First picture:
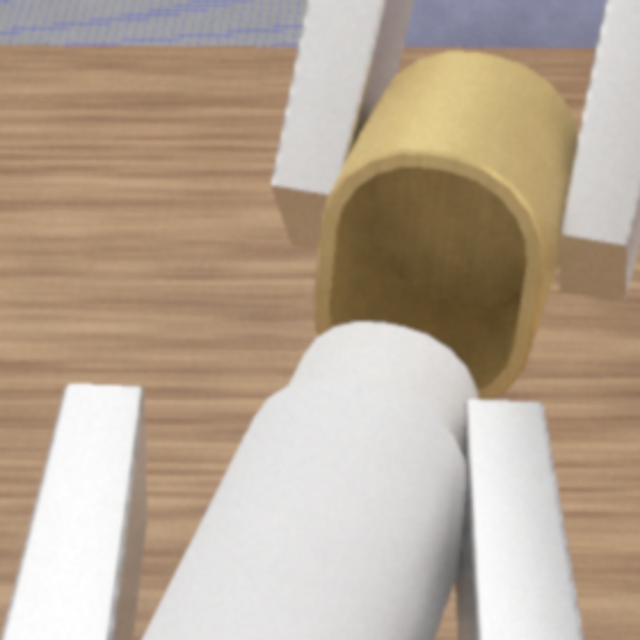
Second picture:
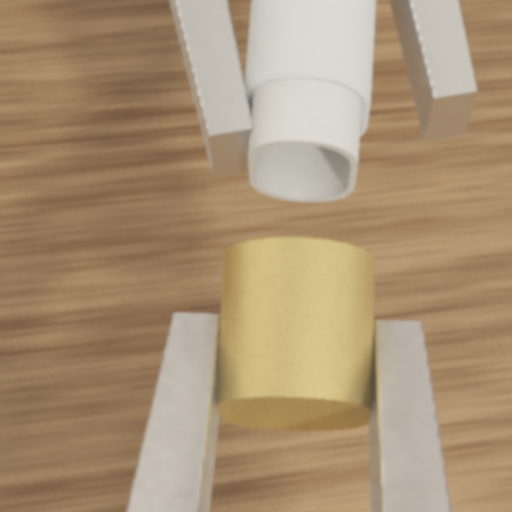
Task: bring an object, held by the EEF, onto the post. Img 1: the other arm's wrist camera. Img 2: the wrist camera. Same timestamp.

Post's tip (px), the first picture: (385, 431)
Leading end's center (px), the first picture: (426, 287)
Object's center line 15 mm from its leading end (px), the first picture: (459, 207)
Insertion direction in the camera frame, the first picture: [-0.24, 0.58, -0.77]
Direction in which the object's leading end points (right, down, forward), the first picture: [-0.21, 0.54, -0.81]
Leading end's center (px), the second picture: (300, 264)
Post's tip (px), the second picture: (302, 172)
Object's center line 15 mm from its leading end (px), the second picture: (296, 373)
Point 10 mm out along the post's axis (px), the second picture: (298, 238)
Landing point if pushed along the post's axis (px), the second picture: (307, 160)
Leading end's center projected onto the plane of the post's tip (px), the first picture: (381, 388)
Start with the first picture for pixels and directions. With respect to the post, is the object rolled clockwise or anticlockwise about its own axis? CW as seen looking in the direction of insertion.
Anticlockwise
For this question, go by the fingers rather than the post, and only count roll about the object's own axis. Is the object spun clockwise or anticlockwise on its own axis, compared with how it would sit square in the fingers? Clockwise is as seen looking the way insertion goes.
Anticlockwise
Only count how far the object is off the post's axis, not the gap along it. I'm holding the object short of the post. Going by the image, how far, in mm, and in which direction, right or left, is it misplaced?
1.7 mm, left
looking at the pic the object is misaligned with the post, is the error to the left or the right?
to the left
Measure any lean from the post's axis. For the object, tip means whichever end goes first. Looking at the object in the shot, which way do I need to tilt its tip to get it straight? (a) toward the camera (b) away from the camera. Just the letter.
b
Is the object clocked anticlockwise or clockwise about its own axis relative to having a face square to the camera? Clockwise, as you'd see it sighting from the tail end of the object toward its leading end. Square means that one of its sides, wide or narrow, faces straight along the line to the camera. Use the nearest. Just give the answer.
Clockwise
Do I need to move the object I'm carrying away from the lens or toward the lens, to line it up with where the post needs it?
I need to move it away from the lens.
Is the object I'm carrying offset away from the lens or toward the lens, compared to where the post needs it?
It's offset toward the lens.
